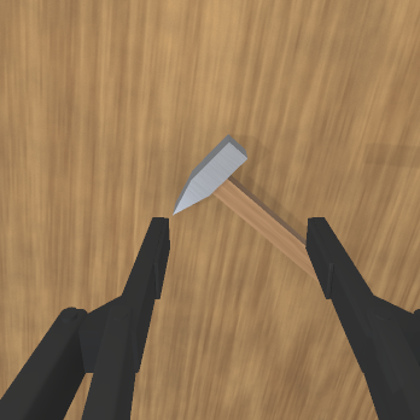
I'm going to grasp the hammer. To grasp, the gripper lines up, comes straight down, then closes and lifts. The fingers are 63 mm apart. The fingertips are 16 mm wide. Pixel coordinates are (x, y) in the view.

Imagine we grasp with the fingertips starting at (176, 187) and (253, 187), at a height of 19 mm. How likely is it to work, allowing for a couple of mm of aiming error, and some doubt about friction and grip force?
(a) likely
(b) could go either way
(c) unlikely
b
